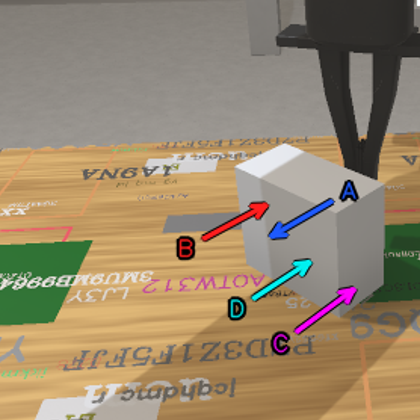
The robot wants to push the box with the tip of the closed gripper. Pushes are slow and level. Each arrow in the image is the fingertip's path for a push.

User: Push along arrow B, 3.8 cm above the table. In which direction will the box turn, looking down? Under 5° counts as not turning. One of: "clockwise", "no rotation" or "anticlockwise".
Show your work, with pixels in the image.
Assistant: The push goes from [204, 238] to [265, 205].
In the image, it goes mostly right.
The center of mass is at [310, 226]. Projected to the push's height, it's at [310, 219].
The push's line passes above the center of mass.
Pushing right, above the center of mass, turns it clockwise.
Answer: clockwise
